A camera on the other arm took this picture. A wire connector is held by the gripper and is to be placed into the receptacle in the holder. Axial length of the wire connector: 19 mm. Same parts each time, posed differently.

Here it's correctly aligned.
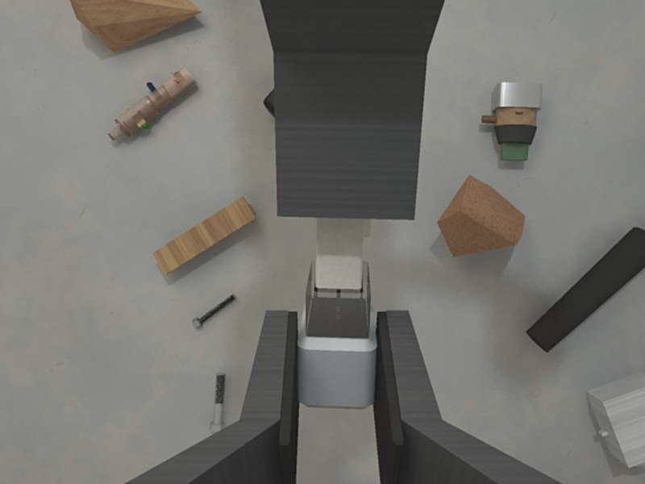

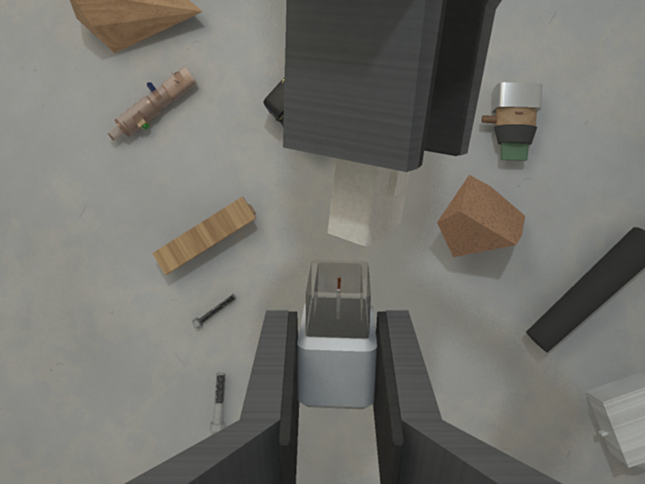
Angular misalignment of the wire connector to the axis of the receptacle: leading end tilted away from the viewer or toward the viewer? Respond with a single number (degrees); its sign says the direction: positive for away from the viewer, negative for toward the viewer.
7

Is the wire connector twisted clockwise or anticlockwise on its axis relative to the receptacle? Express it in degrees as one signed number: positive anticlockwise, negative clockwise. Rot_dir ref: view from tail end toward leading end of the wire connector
-29

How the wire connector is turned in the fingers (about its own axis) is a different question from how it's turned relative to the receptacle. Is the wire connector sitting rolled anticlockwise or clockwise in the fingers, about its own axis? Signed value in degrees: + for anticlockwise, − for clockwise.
1
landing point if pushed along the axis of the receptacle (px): (363, 277)
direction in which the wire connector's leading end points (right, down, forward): [-0.10, 0.89, 0.43]

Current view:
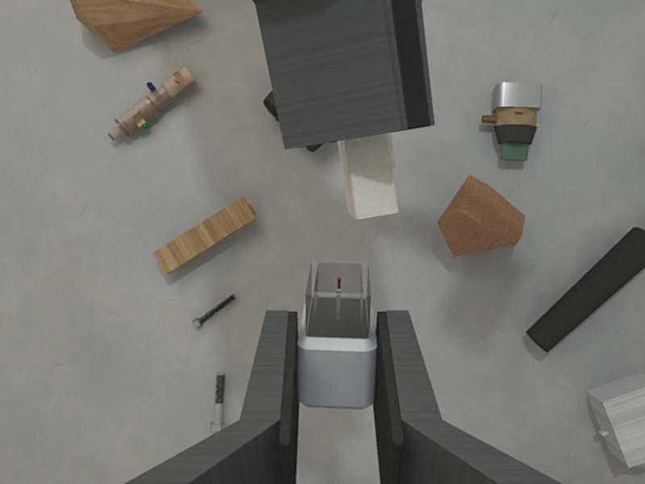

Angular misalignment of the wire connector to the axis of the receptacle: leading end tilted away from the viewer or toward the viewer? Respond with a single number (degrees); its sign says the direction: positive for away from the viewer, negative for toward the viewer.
-8

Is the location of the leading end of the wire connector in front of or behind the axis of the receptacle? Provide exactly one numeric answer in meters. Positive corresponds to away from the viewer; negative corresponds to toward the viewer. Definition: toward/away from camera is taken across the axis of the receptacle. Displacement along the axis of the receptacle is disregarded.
0.0097

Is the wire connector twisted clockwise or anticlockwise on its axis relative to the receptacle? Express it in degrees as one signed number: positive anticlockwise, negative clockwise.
7

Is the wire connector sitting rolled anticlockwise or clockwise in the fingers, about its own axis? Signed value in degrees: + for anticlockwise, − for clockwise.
26
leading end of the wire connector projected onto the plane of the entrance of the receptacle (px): (370, 260)
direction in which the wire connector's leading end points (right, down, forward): [0.16, 0.97, 0.17]

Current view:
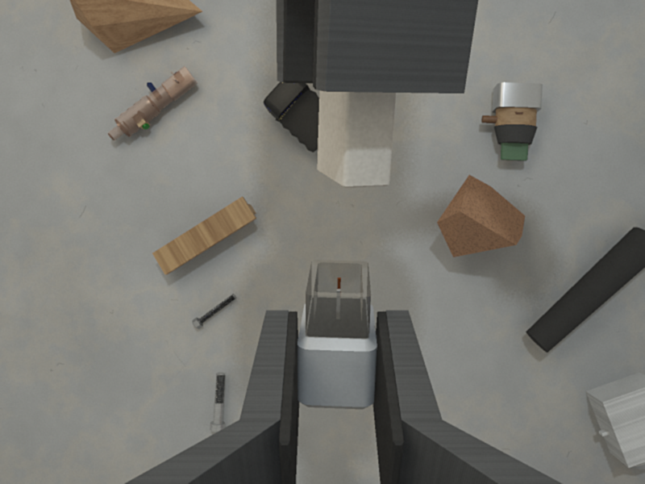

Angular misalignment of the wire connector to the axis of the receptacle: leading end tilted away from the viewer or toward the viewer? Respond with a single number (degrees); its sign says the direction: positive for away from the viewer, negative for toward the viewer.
0

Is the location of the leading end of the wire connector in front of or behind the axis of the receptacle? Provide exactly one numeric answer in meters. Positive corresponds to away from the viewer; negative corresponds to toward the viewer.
-0.0041

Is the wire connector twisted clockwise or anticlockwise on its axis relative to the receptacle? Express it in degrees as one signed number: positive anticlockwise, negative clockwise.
21

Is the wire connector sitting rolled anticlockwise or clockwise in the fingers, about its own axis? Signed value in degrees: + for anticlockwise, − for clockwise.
0
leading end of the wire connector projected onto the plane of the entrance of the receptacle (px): (348, 285)
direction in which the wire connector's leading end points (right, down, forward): [-0.03, 0.95, 0.32]

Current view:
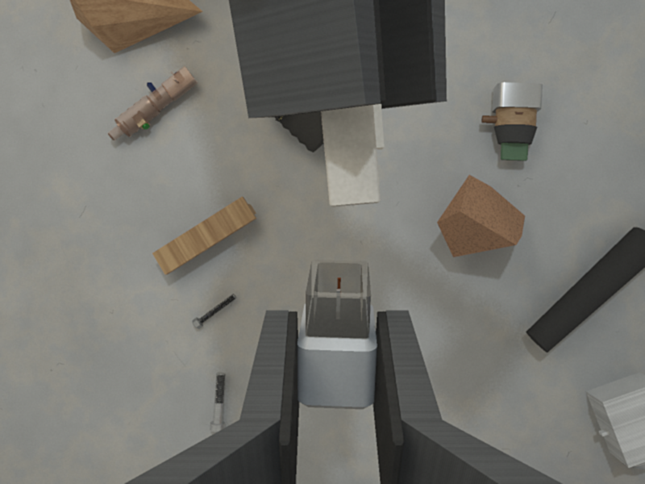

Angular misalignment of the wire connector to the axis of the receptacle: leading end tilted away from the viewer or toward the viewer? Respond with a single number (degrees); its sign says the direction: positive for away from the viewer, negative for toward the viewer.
-7

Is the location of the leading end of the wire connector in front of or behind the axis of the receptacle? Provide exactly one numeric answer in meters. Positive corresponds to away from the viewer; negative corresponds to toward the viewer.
-0.0049

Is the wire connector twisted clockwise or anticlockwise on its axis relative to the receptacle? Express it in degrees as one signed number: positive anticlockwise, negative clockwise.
-1

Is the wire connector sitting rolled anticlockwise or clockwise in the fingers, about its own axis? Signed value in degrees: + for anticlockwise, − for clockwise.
32
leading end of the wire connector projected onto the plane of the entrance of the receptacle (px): (352, 286)
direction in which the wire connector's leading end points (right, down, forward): [0.09, 0.98, 0.19]

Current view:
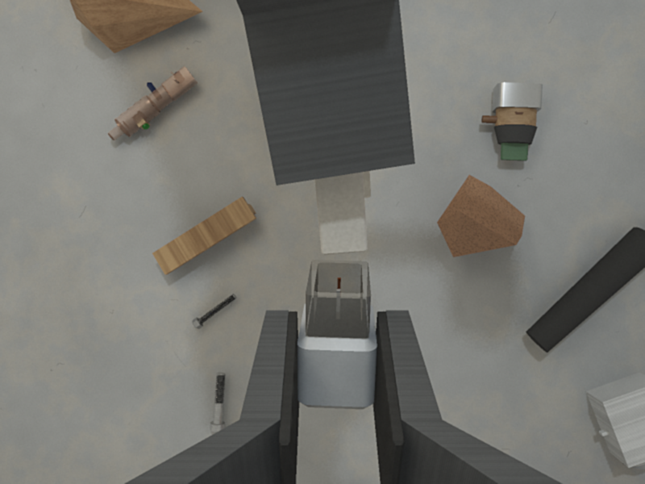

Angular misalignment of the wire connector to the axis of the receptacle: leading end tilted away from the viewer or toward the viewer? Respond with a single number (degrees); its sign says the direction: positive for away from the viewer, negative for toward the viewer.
4

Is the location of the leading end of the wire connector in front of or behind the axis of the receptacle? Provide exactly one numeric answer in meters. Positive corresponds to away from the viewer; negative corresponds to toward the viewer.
0.0014

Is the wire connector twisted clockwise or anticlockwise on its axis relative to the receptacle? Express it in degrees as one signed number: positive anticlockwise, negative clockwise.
3

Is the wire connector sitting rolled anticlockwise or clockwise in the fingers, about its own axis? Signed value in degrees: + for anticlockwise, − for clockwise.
0
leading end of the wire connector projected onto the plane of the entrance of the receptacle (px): (342, 274)
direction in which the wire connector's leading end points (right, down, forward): [0.08, 0.92, 0.37]

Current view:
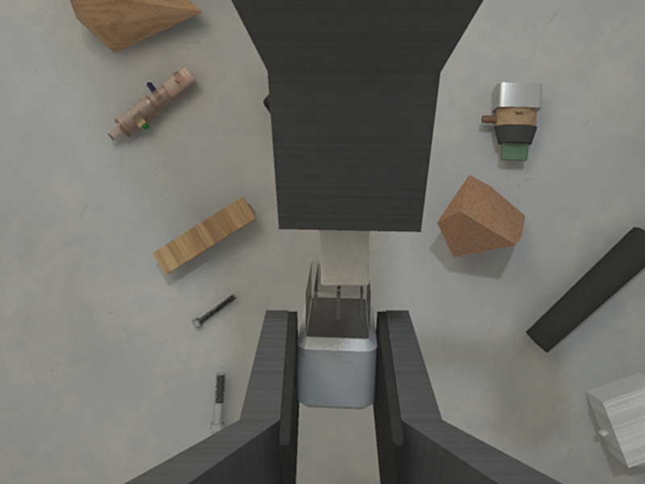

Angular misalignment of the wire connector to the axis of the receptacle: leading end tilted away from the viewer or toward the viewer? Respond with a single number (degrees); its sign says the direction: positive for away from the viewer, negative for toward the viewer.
-1

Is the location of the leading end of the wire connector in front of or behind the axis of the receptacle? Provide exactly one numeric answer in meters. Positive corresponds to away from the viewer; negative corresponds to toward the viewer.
-0.0048

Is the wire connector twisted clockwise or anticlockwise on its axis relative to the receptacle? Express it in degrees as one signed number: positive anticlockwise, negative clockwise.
0

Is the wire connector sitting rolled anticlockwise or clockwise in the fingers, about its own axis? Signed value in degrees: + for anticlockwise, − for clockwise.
1
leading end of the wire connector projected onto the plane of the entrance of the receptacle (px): (345, 286)
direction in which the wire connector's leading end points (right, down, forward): [0.02, 0.96, 0.29]

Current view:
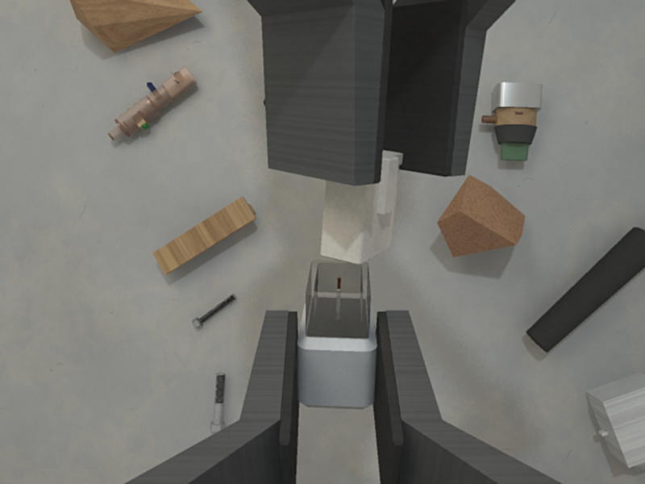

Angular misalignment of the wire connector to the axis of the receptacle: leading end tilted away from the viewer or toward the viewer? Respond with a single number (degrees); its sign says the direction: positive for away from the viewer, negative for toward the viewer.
-2

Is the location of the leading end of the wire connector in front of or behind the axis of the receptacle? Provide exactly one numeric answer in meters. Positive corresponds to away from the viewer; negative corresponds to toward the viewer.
-0.0001

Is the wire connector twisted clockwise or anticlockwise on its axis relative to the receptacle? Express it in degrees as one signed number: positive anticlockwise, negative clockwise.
-26

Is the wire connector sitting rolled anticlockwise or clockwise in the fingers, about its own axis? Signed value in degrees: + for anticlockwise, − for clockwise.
20
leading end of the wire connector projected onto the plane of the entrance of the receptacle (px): (355, 277)
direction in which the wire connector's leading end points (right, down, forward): [-0.07, 0.96, 0.28]
